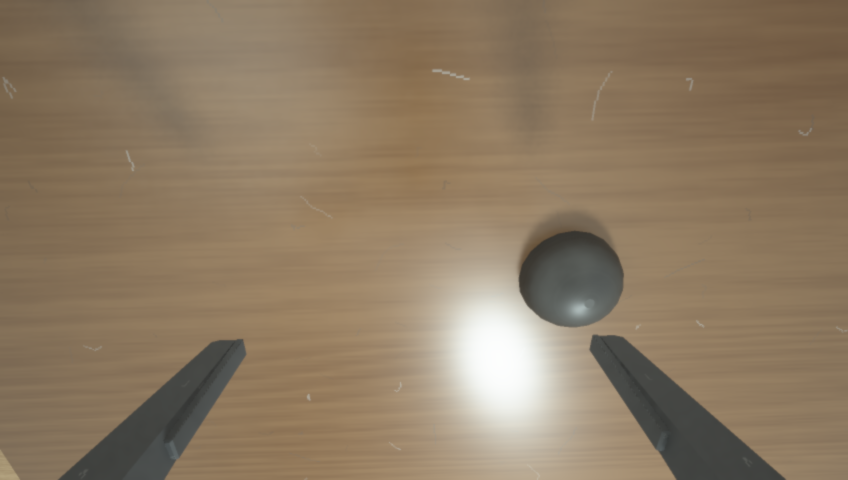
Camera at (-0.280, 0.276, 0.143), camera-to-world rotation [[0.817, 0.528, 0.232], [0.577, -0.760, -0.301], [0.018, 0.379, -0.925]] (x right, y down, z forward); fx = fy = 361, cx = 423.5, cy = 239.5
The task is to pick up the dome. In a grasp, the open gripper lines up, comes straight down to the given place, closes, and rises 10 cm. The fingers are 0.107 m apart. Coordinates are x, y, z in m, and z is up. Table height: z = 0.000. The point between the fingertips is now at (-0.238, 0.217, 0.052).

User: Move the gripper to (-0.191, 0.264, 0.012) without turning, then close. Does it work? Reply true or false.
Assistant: false

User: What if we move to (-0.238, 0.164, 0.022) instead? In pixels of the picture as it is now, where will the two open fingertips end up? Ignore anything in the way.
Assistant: (223, 383) and (473, 379)

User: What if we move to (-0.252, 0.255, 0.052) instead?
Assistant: (258, 227) and (653, 224)

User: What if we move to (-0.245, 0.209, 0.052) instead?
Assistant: (212, 352) and (555, 347)

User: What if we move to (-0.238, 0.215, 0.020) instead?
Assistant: (279, 295) and (551, 292)
